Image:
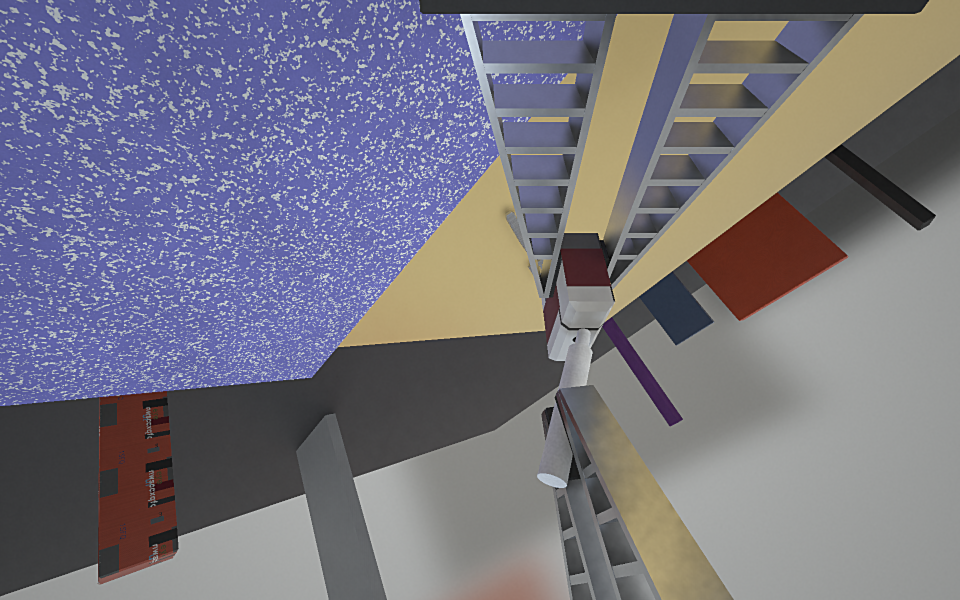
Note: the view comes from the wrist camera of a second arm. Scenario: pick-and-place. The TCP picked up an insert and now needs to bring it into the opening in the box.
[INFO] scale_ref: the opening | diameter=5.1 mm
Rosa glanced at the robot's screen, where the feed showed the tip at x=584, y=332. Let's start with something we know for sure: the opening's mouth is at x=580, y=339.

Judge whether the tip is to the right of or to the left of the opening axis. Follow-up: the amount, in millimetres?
right, 1.8 mm
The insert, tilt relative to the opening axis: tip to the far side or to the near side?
far side
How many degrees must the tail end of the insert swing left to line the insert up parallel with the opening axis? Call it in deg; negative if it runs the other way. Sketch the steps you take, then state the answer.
Tip at x=584, y=332
50 mm back along its center line: x=552, y=476
If it were straight, that would be at x=614, y=494
The difference has a component of 56.5 px left
At about 3.85 px/mm, that's 56.5 / 3.85 = 14.7 mm
Its tail end leans asin(14.7 / 50) = 17° that way, so its tip points right
So: -17
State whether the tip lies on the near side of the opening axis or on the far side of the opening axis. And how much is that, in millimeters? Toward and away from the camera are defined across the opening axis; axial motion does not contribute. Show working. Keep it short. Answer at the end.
Tip at x=584, y=332, opening at x=580, y=339
Gap along the axis ≈ 1.4 mm
Pushed straight in, it lands at x=583, y=329
Its miss has a component of 9.5 px to the near side
Scale that way ≈ 1.37 px/mm
Offset = 9.5 / 1.37 = 6.9 mm
So: near side, 6.9 mm
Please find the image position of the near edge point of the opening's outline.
x=579, y=336
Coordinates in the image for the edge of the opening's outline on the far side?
x=580, y=342
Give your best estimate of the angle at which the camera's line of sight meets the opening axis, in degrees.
62°
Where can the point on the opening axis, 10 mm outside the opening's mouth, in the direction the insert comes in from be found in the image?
x=584, y=364
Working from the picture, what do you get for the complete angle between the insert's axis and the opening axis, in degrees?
21°
